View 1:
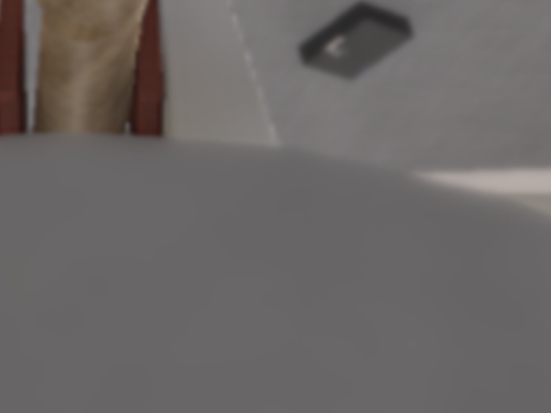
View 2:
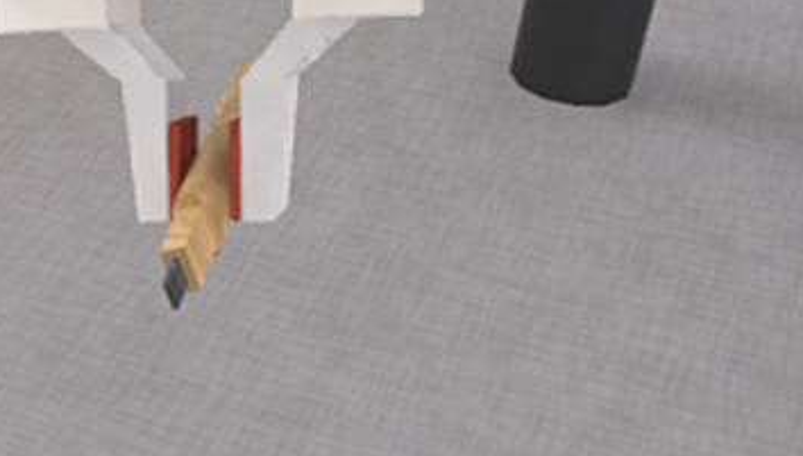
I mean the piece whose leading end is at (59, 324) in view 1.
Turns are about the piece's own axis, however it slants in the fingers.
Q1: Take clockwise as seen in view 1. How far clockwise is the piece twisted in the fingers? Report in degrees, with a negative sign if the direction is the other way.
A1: 15
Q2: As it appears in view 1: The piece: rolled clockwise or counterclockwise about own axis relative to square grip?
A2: clockwise
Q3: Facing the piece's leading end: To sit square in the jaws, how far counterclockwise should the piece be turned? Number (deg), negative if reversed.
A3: -15
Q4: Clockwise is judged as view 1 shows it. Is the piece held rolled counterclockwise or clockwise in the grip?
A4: clockwise
